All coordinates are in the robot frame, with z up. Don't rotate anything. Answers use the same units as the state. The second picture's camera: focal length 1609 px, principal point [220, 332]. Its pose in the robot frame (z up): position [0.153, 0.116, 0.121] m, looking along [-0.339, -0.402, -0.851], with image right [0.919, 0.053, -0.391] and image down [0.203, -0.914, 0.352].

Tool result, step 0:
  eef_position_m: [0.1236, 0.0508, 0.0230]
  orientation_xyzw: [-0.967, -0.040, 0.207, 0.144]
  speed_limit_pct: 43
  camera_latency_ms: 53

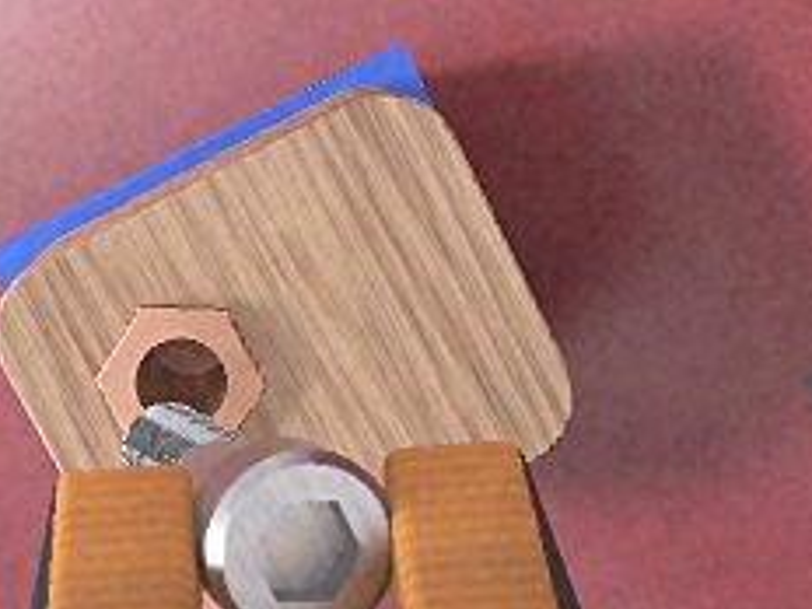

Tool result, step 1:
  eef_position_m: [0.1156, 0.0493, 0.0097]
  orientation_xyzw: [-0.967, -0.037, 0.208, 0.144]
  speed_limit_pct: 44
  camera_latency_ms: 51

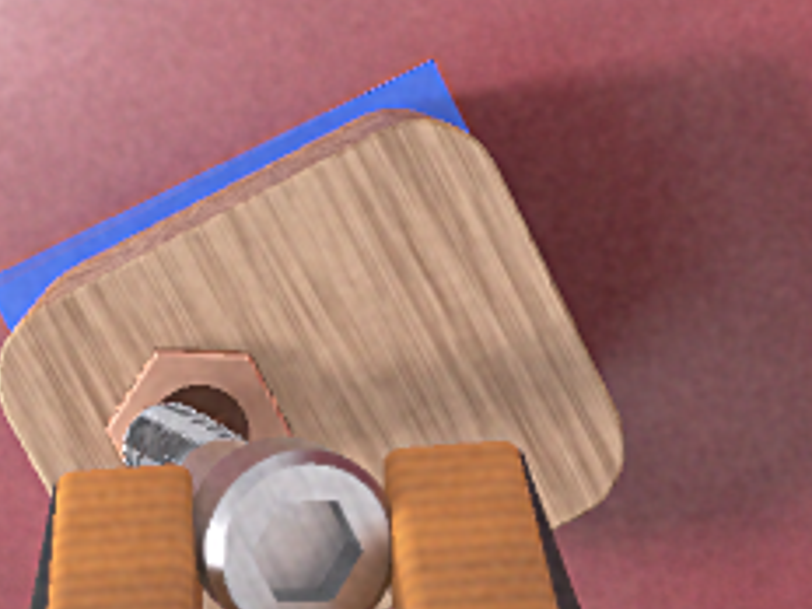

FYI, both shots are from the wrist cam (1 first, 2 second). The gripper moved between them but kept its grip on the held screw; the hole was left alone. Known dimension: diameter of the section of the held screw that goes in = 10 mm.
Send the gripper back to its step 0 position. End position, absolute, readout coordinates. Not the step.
[0.1236, 0.0508, 0.0230]
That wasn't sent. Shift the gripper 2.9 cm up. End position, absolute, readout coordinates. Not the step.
[0.1156, 0.0493, 0.0387]
